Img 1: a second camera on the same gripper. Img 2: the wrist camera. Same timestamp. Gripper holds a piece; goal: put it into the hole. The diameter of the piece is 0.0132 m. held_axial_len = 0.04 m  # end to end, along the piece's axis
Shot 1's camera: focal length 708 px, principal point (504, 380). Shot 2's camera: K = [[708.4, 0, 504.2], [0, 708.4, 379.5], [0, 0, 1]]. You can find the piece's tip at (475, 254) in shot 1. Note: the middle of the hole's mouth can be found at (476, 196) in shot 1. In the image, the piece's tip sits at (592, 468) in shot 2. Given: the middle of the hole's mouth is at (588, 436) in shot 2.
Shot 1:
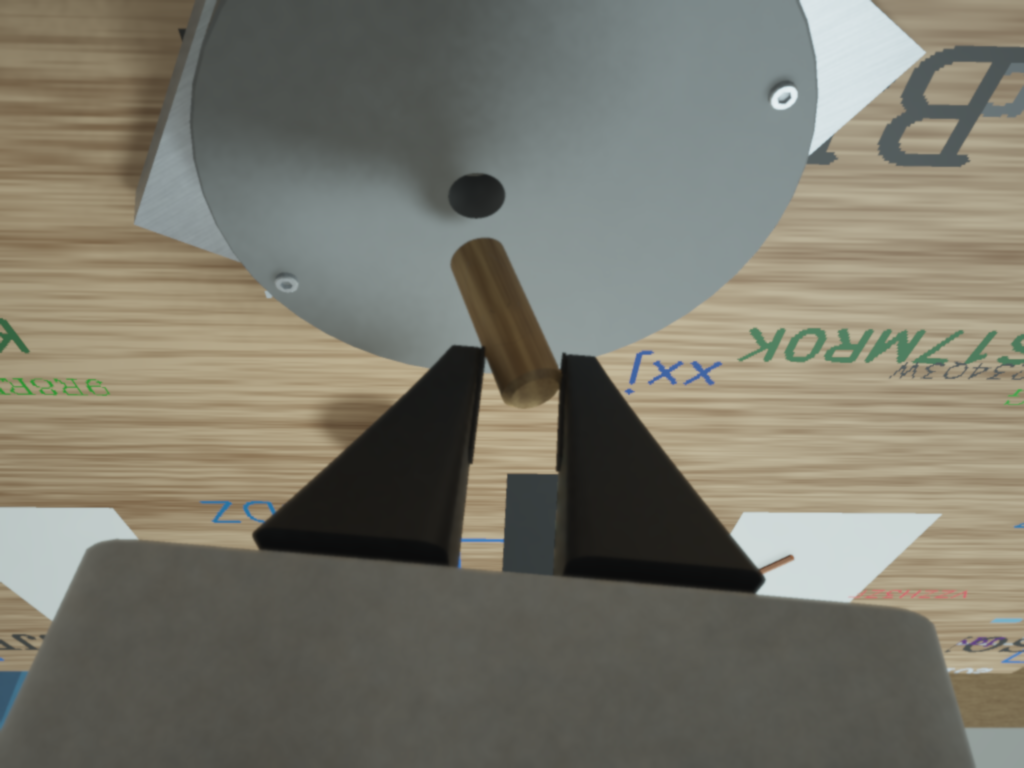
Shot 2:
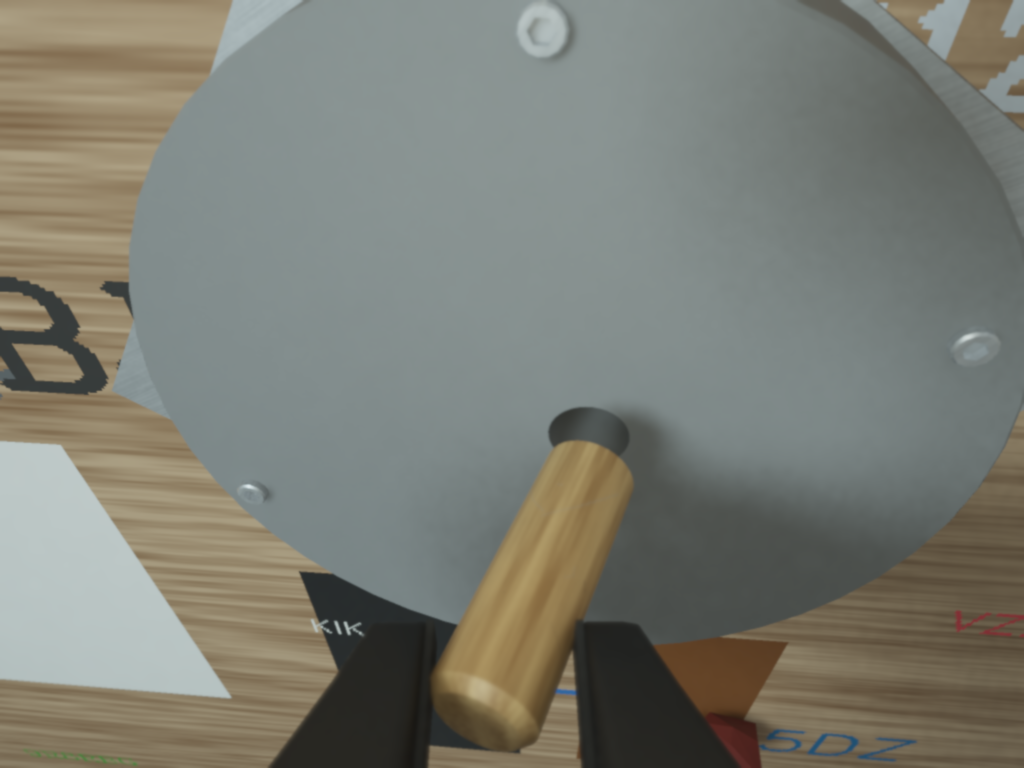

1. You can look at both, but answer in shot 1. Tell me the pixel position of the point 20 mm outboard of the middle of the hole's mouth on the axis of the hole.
(481, 256)
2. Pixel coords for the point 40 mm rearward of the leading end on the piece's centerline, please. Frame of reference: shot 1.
(534, 393)
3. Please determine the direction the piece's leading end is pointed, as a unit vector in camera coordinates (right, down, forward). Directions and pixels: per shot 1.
[-0.32, -0.79, 0.52]
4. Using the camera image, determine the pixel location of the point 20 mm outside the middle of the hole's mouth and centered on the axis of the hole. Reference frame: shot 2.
(579, 534)
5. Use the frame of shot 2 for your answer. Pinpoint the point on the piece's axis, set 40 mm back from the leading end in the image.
(477, 721)
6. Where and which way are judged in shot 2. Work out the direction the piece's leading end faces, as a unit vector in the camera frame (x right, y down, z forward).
[0.39, -0.58, 0.71]
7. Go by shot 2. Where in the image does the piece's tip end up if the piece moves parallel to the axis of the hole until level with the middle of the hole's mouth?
(597, 409)
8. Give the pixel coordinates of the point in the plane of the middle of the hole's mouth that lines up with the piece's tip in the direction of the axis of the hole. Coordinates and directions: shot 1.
(473, 217)
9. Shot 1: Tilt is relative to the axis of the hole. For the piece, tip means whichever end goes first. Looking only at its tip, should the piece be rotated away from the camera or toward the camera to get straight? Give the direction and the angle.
Away from the camera, 3°
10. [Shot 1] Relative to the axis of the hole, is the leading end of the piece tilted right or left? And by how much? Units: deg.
Left, 14 deg
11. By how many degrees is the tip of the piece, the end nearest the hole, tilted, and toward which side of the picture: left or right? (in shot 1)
14° to the left
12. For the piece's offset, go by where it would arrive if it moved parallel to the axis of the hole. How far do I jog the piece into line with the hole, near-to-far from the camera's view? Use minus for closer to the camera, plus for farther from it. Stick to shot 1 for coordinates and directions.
-6 mm
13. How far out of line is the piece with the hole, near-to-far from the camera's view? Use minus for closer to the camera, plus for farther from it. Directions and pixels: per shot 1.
+6 mm
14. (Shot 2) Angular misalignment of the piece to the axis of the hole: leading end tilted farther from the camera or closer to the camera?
Farther
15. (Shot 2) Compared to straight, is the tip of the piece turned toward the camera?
No
